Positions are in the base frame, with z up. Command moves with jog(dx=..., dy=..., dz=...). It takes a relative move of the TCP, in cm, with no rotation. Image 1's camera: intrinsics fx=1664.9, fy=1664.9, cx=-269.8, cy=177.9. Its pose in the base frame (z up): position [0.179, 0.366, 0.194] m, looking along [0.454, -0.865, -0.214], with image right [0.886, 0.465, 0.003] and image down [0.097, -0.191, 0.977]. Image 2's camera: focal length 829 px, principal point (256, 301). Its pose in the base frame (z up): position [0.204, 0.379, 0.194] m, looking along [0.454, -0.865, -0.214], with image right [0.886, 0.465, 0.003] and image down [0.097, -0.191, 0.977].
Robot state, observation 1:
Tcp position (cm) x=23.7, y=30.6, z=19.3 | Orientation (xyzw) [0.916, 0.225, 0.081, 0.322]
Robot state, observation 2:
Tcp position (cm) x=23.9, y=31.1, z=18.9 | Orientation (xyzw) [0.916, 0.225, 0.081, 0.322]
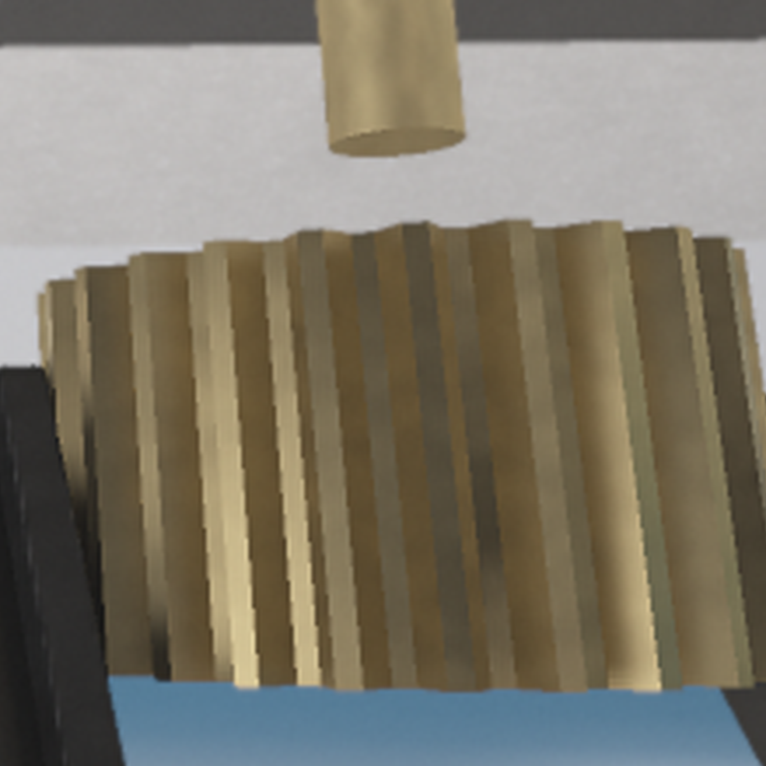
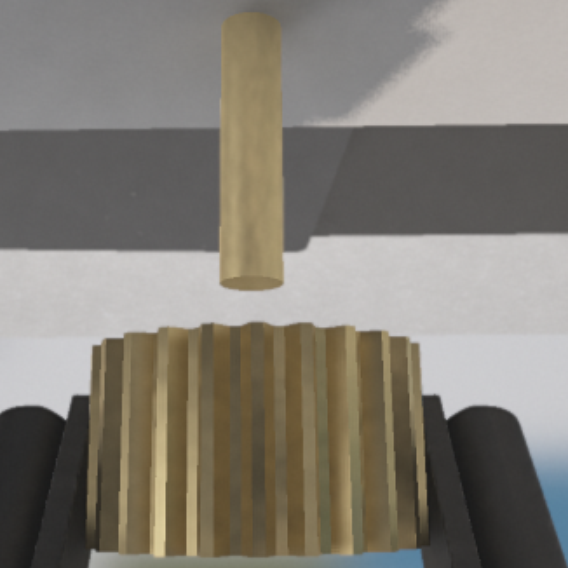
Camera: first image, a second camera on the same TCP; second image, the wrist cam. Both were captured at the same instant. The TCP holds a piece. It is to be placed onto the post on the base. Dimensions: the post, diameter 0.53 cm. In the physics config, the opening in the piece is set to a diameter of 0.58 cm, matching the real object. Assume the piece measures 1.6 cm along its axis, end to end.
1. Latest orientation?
[0.916, 0.225, 0.081, 0.322]

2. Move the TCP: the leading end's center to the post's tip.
jog(dx=-0.3, dy=0.5, dz=-0.5)

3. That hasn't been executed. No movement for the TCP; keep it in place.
jog(dx=0.0, dy=0.0, dz=0.0)

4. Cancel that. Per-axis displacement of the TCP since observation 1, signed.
x=0.2, y=0.5, z=-0.4
